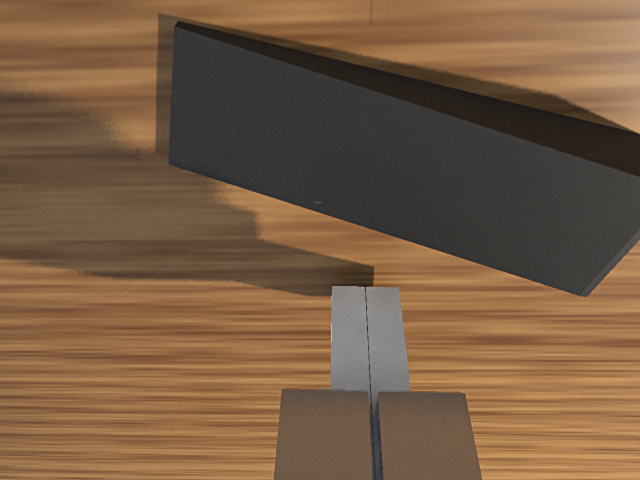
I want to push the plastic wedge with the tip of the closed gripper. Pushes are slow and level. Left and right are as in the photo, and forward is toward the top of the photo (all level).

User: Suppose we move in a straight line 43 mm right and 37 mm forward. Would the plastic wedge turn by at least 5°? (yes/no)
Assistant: yes

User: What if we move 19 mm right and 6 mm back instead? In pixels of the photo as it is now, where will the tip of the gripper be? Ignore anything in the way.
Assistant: (426, 312)
